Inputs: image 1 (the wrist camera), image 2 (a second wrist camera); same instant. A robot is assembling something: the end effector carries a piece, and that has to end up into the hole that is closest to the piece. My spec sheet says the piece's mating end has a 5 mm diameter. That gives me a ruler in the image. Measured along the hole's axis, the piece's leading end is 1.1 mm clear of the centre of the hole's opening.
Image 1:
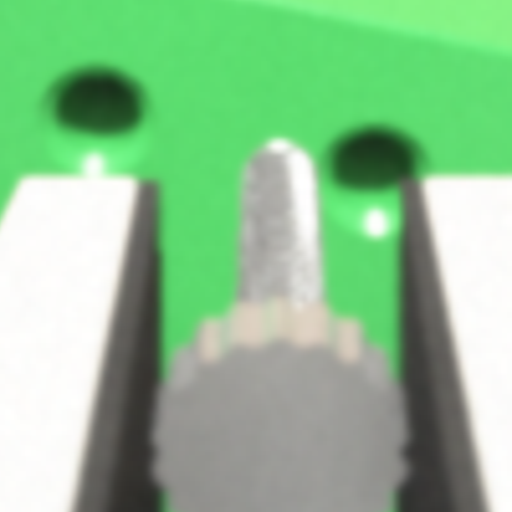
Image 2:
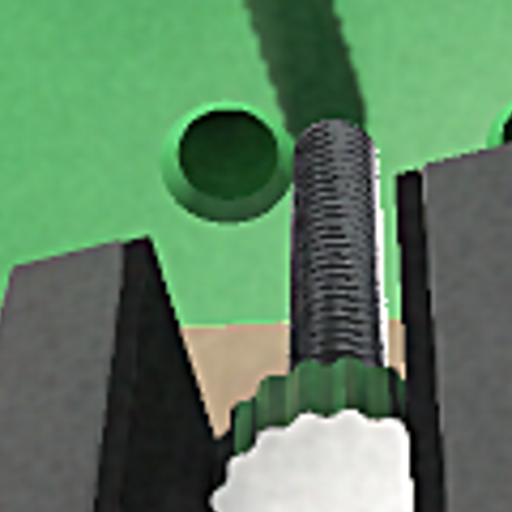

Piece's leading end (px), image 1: (280, 176)
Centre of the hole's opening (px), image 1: (374, 178)
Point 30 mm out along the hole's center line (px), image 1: (407, 428)
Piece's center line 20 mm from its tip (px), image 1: (280, 327)
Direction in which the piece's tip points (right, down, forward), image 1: [0.00, -0.21, 0.98]
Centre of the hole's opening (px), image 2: (227, 162)
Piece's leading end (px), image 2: (334, 155)
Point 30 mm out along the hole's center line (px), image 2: (207, 502)
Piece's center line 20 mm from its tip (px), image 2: (338, 367)
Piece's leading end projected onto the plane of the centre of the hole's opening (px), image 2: (334, 145)
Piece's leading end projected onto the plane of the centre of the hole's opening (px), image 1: (280, 170)
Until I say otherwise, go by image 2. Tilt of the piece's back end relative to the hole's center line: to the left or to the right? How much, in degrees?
0°
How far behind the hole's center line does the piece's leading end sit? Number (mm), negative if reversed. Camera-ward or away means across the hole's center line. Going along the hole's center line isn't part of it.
-1.2
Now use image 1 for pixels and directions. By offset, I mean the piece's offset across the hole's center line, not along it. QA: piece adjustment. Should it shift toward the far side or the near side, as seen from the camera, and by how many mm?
Far side, 1.0 mm
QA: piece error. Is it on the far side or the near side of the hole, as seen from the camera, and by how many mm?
Near side, 1.0 mm
